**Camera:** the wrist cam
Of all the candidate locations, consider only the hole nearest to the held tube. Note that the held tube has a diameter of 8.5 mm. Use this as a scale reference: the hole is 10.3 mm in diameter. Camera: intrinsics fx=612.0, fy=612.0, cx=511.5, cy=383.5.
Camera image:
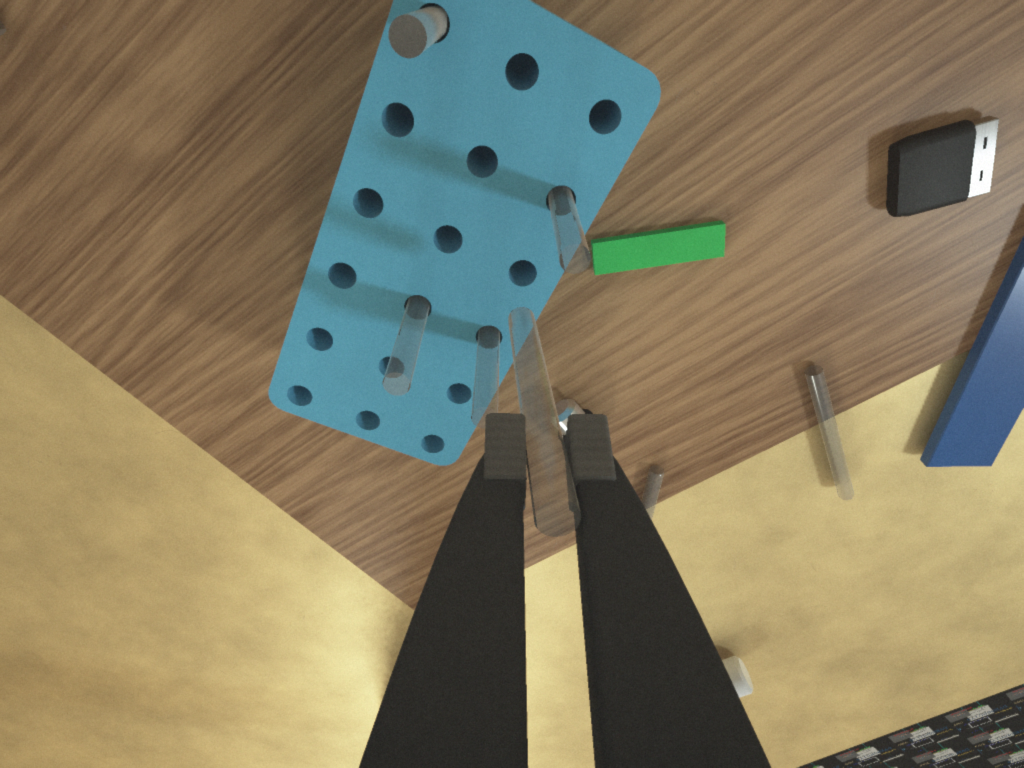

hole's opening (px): (522, 273)
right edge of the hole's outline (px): (536, 272)
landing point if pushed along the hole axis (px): (519, 274)
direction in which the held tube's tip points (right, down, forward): [-0.05, -0.47, 0.88]
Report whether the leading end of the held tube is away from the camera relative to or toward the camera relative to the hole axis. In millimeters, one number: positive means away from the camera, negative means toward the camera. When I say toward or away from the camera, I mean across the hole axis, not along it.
0
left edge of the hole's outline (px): (508, 274)
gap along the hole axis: 35 mm
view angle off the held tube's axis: 22 deg
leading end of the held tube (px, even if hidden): (521, 318)
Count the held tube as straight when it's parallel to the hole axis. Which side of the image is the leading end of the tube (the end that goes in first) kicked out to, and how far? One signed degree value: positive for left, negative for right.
3°
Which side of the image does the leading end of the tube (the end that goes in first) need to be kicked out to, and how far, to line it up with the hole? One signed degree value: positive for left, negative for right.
-3°
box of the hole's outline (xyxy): [508, 259, 536, 286]
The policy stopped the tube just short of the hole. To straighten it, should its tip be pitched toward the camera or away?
Its tip should be pitched toward the camera.
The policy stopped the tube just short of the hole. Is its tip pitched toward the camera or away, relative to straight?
Its tip is pitched away from the camera.
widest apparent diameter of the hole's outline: 28 px
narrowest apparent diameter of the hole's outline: 26 px
